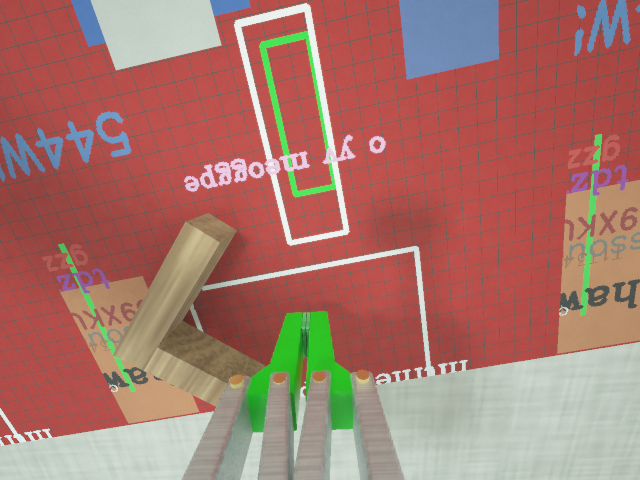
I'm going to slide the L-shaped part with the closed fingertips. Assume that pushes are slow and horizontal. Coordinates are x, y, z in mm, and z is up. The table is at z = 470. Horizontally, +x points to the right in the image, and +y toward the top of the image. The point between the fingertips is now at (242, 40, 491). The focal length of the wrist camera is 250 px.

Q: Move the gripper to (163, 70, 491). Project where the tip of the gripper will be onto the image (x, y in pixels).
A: (152, 274)

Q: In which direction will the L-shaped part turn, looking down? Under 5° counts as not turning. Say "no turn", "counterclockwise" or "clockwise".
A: counterclockwise

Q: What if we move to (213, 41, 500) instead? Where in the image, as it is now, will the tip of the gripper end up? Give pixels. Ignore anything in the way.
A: (250, 334)

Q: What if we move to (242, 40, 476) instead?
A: (308, 311)

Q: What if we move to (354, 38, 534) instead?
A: (599, 397)
